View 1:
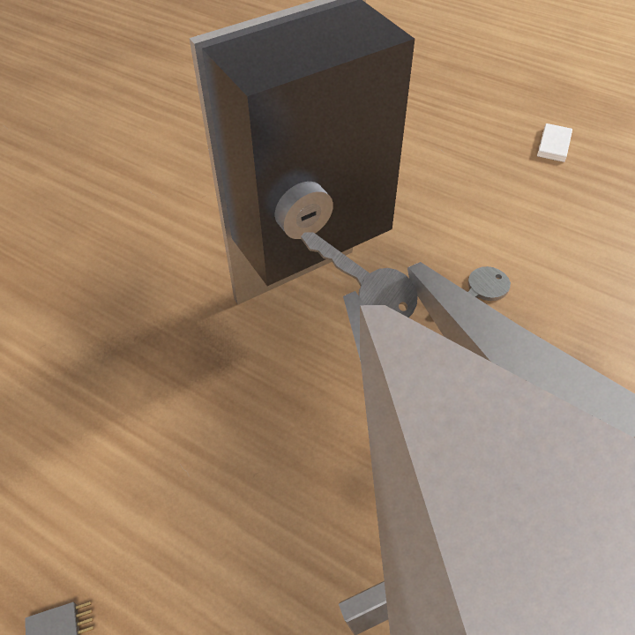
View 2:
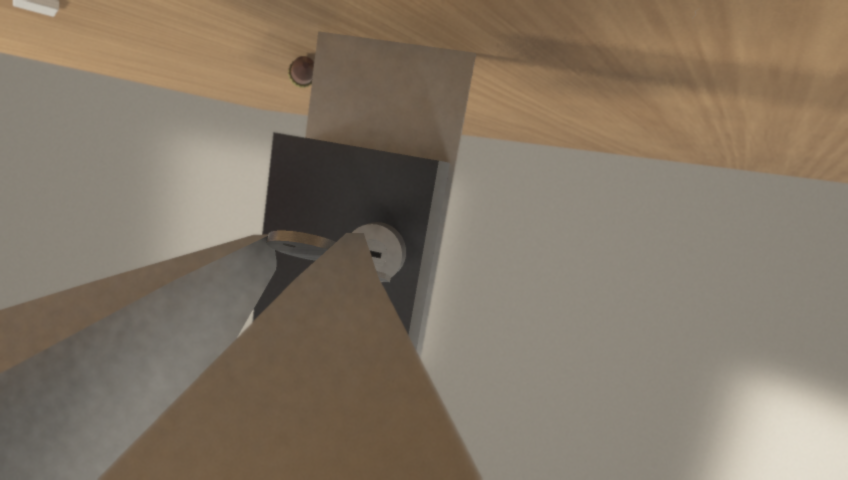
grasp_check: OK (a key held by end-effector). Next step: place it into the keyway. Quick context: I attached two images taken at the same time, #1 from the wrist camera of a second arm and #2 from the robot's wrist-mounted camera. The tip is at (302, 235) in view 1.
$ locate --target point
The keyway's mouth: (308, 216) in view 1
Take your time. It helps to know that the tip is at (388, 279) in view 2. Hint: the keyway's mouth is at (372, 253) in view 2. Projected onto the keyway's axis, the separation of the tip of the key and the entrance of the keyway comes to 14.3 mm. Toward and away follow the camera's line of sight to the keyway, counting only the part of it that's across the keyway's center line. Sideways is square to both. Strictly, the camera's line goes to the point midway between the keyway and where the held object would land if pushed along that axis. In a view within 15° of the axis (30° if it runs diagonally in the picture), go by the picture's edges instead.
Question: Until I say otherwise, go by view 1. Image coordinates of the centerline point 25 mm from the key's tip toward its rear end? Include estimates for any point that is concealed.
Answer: (349, 269)

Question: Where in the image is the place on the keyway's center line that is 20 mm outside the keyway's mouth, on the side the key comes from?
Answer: (332, 242)

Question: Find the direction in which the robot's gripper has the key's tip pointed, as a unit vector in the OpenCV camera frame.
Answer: [-0.81, -0.59, 0.03]

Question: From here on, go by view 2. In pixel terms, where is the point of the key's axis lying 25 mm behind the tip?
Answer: (348, 263)

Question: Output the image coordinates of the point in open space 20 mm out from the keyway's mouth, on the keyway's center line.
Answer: (358, 262)

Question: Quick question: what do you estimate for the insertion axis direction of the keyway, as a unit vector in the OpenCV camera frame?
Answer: [0.17, -0.14, 0.97]

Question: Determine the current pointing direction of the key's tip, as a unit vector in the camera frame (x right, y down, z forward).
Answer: [0.51, 0.30, 0.81]

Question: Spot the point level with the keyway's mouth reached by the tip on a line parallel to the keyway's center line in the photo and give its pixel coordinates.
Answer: (396, 272)

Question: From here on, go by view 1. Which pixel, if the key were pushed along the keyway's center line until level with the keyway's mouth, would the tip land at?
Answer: (285, 216)

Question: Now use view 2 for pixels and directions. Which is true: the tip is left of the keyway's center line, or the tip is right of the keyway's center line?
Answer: right

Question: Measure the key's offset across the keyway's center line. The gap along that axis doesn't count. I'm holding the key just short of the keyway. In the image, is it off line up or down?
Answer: down

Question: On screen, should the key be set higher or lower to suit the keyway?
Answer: higher

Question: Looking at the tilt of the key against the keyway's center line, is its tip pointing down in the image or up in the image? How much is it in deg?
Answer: down, 24.3°

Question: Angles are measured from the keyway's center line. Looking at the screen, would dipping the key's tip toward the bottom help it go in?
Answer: No

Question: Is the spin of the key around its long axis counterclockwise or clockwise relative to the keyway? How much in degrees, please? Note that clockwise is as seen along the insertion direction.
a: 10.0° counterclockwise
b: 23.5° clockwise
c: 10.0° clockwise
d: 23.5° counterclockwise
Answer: a

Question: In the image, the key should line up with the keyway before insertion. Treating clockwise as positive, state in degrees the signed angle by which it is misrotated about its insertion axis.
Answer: -10.0°

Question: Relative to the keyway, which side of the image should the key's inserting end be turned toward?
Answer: Left

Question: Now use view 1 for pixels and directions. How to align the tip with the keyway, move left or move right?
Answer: right

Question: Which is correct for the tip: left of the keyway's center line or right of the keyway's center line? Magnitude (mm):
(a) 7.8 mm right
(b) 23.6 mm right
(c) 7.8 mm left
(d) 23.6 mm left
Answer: c

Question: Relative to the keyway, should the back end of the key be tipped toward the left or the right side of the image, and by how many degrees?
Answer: Toward the left side, 13.4 degrees
